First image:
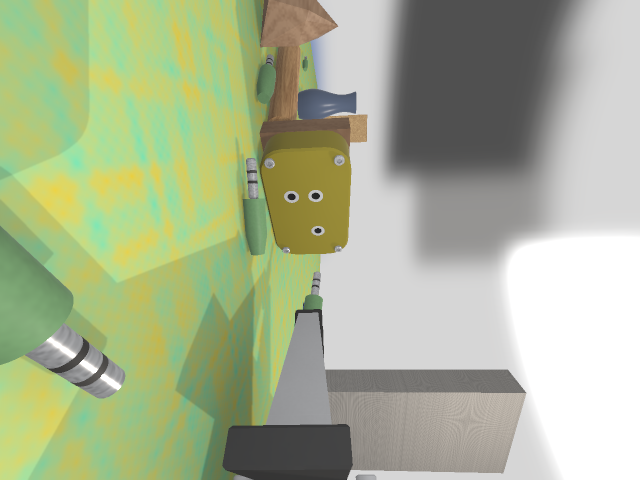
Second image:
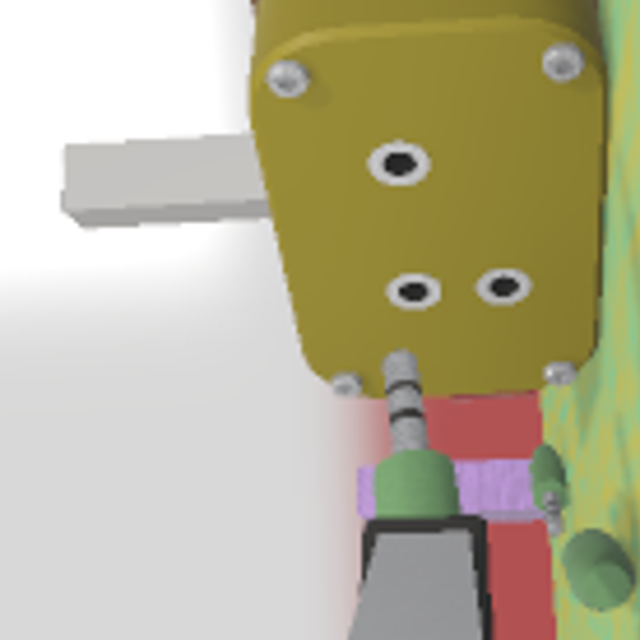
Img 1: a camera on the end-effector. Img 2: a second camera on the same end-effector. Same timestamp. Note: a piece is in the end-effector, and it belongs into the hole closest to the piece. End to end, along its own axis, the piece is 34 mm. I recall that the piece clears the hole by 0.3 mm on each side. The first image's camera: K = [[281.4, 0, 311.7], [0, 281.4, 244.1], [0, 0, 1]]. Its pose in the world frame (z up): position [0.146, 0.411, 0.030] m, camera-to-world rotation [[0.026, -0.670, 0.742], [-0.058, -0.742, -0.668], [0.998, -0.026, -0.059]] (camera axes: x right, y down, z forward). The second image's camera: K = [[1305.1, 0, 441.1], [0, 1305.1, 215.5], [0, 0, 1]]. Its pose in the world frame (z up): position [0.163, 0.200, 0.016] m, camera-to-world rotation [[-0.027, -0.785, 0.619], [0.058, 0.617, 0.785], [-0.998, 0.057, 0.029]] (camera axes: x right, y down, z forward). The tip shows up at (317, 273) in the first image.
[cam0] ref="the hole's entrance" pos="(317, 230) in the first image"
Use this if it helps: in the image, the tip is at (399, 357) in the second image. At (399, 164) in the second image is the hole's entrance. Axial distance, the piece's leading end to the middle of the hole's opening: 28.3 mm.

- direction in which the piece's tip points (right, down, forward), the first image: [0.12, -0.75, 0.65]
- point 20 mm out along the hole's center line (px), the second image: (399, 295)
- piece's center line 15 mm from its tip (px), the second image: (415, 482)
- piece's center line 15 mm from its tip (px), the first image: (313, 301)
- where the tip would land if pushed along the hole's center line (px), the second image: (399, 164)
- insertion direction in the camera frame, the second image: [-0.02, -0.73, 0.69]
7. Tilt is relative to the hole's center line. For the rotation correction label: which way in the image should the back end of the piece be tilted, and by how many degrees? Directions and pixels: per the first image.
Right, 5.7°
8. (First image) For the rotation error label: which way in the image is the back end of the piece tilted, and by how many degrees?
Left, 5.7°
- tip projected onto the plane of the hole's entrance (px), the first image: (317, 230)
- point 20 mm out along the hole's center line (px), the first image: (317, 259)
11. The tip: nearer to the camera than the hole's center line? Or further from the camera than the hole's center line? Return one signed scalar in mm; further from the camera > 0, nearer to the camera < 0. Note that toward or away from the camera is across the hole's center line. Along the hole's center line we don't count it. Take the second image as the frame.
0.0
